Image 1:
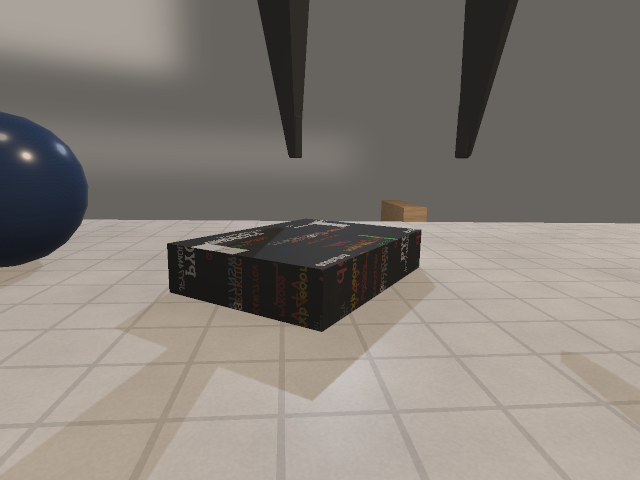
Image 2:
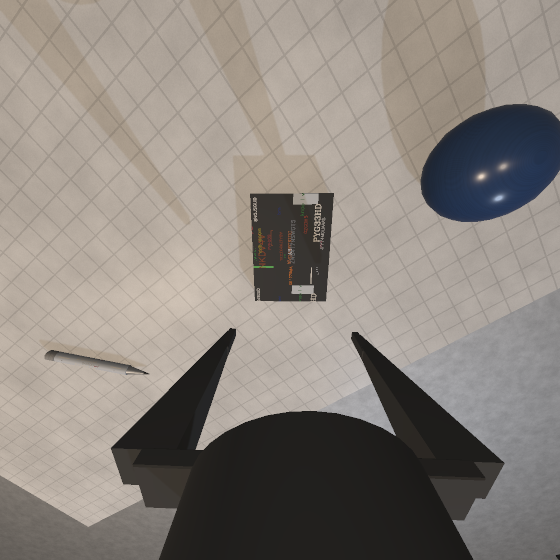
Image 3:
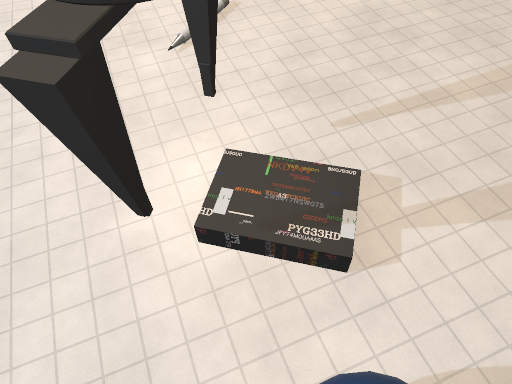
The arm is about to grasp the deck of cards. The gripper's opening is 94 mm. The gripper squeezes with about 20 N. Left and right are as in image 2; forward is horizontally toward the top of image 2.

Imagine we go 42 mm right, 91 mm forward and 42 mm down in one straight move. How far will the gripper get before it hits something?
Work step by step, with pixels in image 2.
Path of the gripper's tip: (293, 333) to (341, 216)
Height above the table: 54 mm to 12 mm
After 91 mm, a finger hits the deck of cards at (279, 230).
Answer: About 91 mm
